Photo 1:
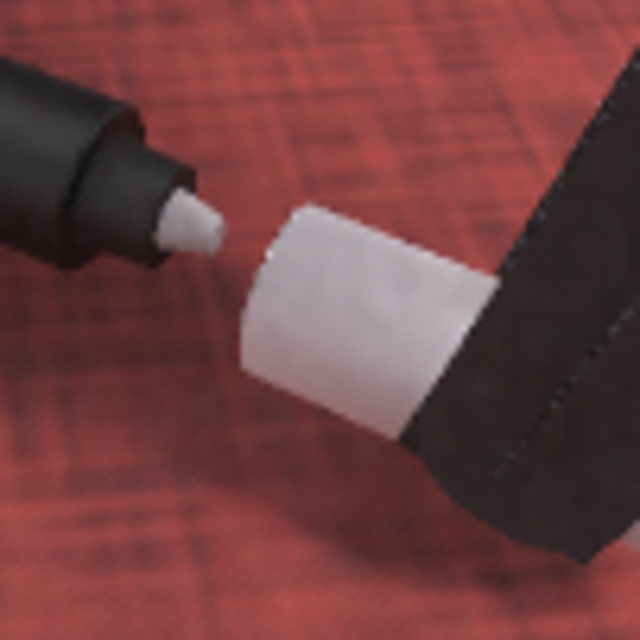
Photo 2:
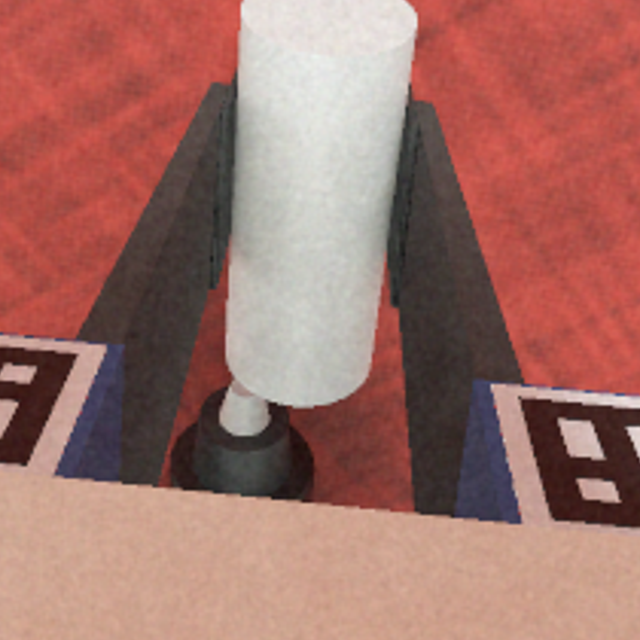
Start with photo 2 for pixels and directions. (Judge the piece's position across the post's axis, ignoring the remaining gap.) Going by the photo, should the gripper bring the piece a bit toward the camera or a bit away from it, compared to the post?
A bit away from the camera, 4 mm.

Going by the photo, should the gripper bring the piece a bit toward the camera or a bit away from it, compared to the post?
A bit away from the camera, 4 mm.

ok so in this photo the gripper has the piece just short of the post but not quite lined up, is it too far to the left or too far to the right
too far to the right

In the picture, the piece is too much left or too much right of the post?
Too much right
